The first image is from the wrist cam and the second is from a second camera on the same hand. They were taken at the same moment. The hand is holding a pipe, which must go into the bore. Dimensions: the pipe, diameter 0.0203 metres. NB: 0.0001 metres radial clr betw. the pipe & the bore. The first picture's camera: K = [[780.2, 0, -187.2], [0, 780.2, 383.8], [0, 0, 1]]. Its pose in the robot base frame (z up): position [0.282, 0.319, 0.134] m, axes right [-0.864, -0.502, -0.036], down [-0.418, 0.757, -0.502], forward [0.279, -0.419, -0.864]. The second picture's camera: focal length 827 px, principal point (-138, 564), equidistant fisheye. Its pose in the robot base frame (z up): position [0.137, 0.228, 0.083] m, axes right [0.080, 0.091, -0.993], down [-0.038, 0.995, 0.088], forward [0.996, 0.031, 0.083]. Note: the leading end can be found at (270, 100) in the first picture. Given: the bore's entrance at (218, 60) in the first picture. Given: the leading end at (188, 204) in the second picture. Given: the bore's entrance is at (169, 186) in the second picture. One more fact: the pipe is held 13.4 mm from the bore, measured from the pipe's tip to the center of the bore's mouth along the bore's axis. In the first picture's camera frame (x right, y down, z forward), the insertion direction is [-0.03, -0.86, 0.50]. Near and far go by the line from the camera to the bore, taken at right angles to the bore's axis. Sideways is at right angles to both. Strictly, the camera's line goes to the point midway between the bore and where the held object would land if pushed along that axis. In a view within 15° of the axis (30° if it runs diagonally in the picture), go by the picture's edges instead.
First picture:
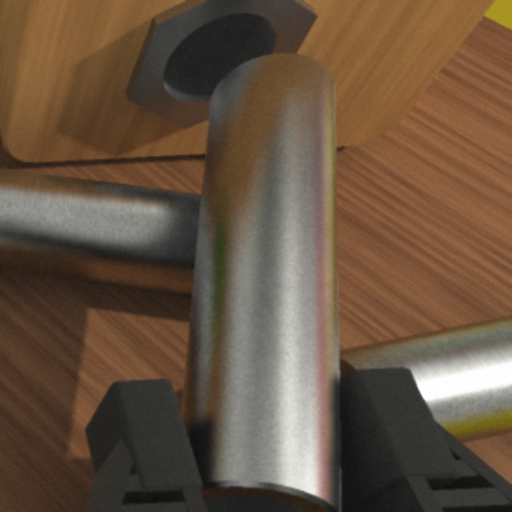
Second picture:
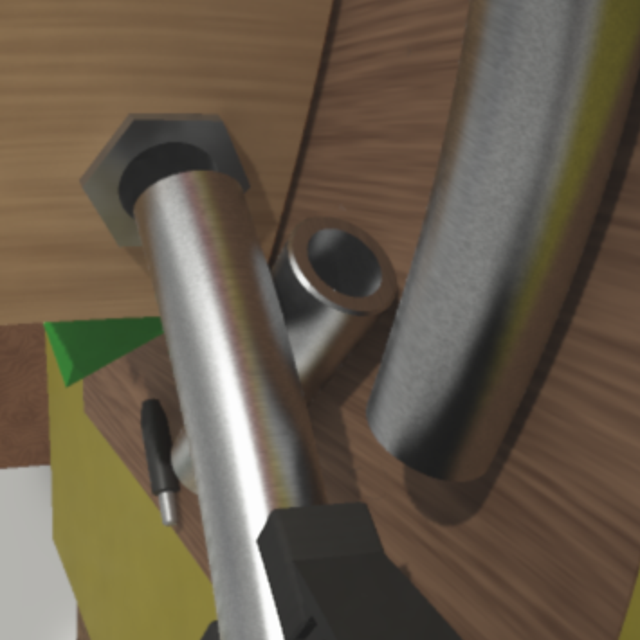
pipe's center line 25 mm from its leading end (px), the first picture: (266, 197)
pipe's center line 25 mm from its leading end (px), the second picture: (224, 328)
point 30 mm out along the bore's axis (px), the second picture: (219, 286)
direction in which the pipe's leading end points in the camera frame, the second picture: [-0.09, -0.98, 0.19]
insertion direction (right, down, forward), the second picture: [-0.03, -0.86, 0.50]
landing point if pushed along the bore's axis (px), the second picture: (166, 163)
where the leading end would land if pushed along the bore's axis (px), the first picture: (247, 53)
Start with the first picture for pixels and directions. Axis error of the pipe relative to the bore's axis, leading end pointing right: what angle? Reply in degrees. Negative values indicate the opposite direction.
+15
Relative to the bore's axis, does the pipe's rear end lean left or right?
left
